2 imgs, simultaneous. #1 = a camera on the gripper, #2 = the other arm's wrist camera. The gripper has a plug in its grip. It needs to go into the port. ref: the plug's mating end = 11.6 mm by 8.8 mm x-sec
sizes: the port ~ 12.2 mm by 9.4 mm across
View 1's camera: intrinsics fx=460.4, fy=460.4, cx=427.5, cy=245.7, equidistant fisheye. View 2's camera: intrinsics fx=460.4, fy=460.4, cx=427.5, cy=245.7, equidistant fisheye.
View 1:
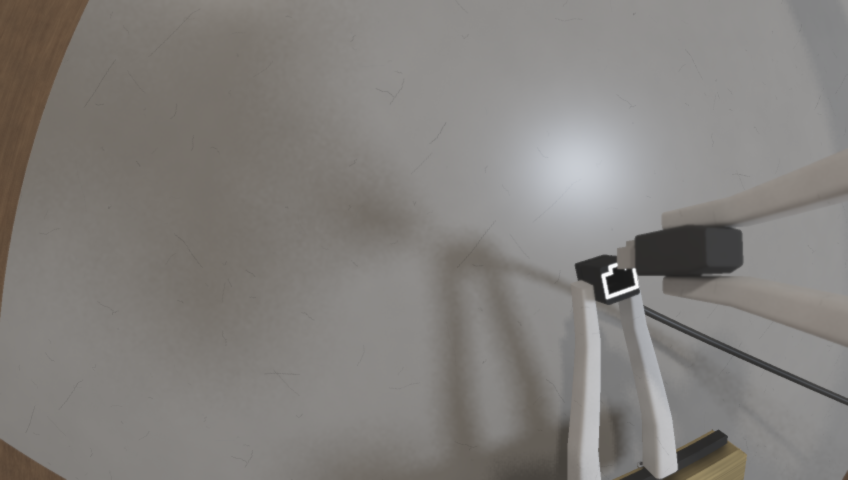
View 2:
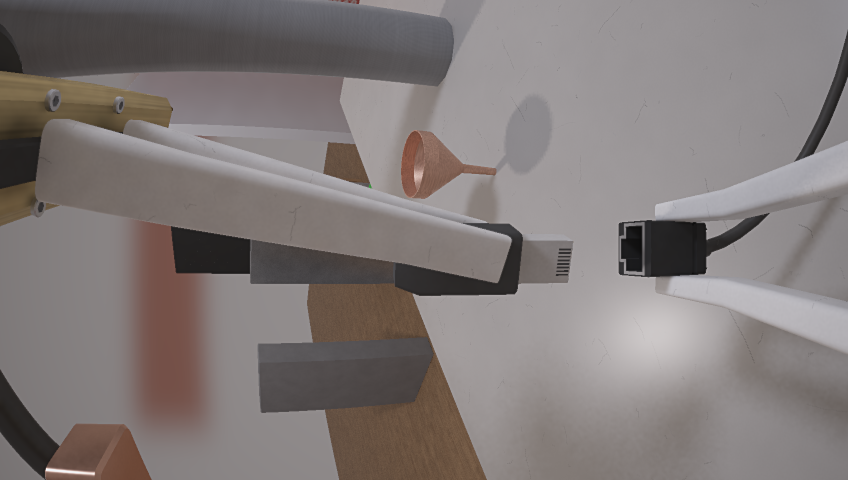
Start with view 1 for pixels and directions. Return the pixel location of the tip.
(632, 258)
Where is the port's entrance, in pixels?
(620, 281)
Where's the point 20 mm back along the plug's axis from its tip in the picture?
(666, 254)
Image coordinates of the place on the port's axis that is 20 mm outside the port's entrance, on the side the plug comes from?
(651, 287)
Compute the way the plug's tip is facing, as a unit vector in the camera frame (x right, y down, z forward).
[-0.08, 0.08, 0.99]
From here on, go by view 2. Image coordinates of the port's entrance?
(634, 248)
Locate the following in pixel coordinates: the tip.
(566, 258)
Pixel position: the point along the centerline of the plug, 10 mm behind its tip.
(531, 258)
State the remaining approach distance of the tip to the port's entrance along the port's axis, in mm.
15.7 mm
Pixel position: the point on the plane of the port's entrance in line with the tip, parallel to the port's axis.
(612, 257)
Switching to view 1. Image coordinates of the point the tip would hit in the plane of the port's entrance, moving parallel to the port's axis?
(609, 256)
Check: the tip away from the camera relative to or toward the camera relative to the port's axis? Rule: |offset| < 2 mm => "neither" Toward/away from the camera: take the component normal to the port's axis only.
Toward
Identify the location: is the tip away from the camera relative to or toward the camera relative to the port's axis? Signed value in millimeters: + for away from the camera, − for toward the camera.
-6.4
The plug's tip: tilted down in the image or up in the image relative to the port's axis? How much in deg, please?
6° down
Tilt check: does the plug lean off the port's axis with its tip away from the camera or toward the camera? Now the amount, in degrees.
2° away
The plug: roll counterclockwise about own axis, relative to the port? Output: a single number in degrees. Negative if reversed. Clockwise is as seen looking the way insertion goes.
-16
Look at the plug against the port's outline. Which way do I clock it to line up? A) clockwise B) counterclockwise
B
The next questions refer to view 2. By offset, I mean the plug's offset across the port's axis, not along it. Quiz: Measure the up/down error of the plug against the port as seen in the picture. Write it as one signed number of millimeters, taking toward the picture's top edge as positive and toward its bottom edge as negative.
-2.4 mm
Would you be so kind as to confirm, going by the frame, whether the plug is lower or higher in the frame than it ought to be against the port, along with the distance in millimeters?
Lower, 2.4 mm
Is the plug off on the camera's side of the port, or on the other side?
the other side
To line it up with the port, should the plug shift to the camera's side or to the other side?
the camera's side
